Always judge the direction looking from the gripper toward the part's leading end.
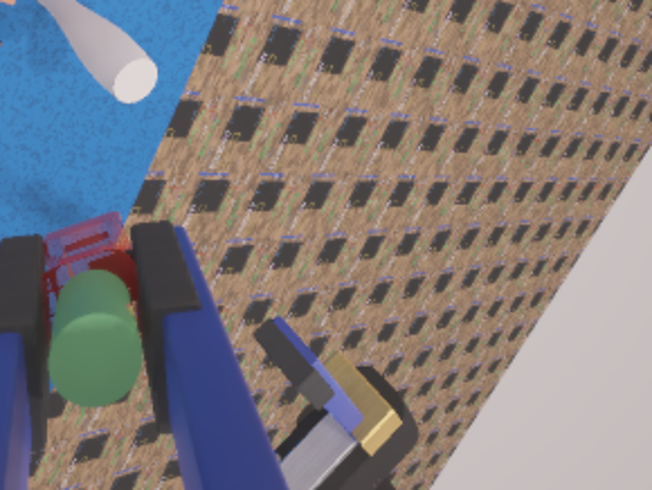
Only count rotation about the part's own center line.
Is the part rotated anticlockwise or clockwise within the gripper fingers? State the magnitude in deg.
anticlockwise, 12°
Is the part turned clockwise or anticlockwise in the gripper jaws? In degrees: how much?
anticlockwise, 12°
